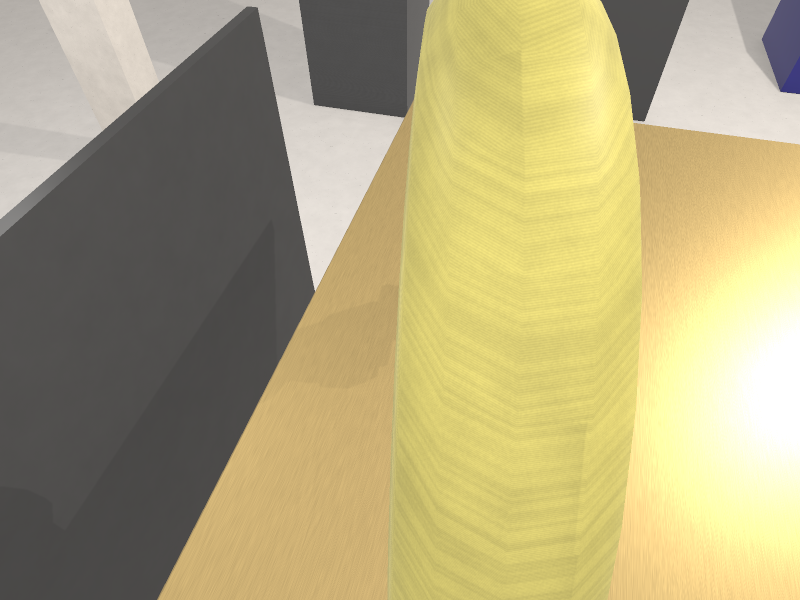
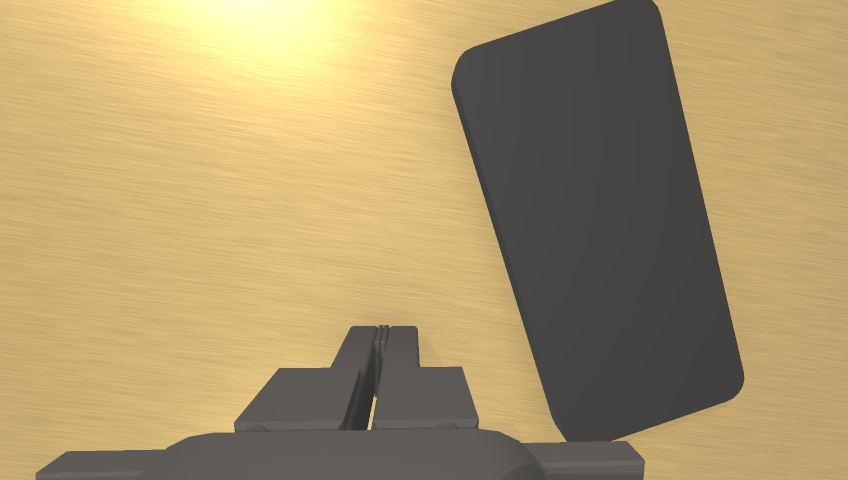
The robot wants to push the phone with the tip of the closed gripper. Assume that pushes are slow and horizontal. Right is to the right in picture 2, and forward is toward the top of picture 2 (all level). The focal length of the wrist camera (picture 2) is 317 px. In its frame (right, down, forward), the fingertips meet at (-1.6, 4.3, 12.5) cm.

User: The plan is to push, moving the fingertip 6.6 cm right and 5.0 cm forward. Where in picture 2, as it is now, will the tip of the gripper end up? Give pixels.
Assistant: (552, 222)

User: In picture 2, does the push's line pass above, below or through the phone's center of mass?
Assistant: Above it

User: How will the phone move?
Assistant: It slides, and turns clockwise by about 20° (seen from above).
